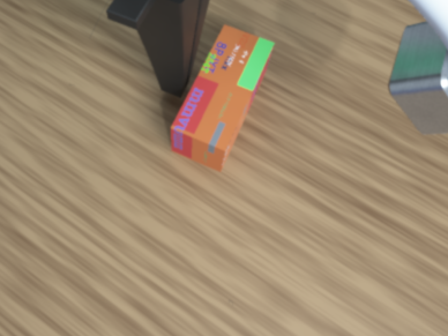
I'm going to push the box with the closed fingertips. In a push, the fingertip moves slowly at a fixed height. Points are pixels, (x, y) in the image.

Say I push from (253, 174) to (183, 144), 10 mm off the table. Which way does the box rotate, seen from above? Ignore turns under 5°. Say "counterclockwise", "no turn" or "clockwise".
clockwise
